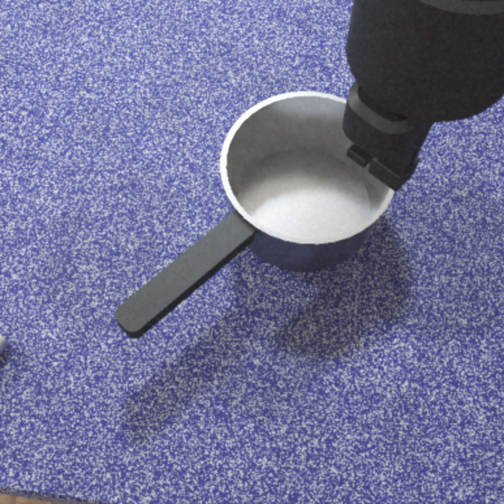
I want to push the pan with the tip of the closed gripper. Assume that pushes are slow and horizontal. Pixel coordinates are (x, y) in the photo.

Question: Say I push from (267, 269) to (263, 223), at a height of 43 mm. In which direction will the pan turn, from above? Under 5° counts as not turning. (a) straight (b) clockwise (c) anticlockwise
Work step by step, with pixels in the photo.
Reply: In the photo, it goes mostly up.
The center of mass is at (298, 197). Projected to the push's height, it's at (299, 185).
The push's line passes left of the center of mass.
Pushing up, left of the center of mass, turns it clockwise.
Answer: b
